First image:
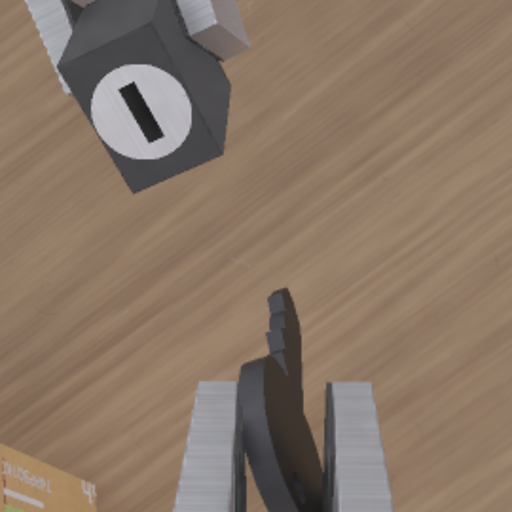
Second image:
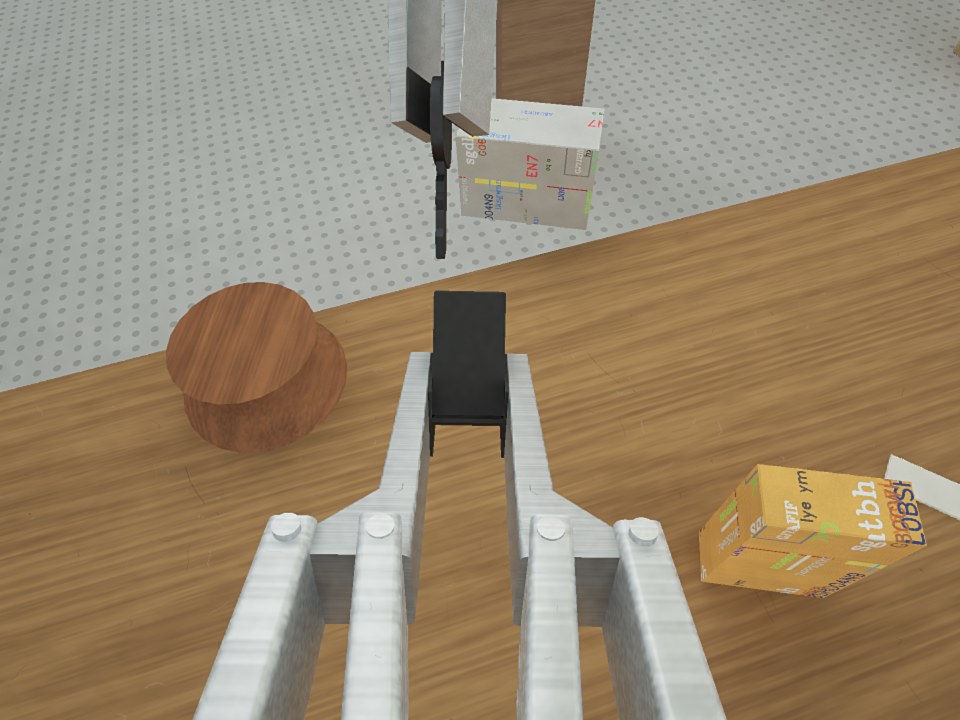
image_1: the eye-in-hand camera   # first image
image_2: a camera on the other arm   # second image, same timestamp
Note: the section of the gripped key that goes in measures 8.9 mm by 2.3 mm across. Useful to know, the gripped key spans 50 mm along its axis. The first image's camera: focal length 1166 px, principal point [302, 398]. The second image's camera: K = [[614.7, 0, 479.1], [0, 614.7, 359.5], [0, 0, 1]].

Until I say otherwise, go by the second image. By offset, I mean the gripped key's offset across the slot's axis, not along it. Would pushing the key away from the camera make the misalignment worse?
Yes
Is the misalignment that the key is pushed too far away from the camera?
Yes
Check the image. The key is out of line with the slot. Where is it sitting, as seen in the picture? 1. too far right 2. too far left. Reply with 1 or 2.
2
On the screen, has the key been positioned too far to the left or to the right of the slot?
It has been positioned too far to the left.
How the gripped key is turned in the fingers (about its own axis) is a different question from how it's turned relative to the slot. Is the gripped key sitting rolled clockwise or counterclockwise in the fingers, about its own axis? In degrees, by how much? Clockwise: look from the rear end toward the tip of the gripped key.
counterclockwise, 21.1°
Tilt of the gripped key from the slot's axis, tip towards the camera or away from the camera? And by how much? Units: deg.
towards, 1.0°
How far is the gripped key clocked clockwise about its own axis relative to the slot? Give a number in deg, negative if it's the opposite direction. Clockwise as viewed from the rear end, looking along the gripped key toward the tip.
4.6
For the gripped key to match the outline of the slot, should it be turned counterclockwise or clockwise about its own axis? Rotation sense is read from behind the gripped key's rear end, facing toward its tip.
counterclockwise
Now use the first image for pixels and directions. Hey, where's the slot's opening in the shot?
[141, 113]
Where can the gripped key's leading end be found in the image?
[283, 296]
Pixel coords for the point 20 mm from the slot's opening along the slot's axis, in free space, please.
[126, 170]
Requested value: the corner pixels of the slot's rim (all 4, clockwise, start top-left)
[117, 89], [134, 81], [165, 136], [148, 143]
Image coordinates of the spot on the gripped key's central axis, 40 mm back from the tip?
[285, 463]
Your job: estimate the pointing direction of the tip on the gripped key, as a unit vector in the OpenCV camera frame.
[-0.02, -0.60, 0.80]
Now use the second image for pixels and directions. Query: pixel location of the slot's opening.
[469, 294]
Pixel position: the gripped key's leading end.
[440, 258]
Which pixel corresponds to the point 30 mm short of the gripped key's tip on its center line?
[441, 152]
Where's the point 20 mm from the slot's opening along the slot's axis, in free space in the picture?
[471, 209]
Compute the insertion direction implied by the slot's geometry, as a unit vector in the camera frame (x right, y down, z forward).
[-0.02, 1.00, 0.05]
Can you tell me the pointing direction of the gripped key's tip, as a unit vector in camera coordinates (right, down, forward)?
[-0.01, 1.00, 0.03]
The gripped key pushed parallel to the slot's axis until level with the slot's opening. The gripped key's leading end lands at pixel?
[439, 300]
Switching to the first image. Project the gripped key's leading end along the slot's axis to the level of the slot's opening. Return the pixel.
[283, 258]
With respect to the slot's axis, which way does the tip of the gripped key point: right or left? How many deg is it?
left, 0.9°
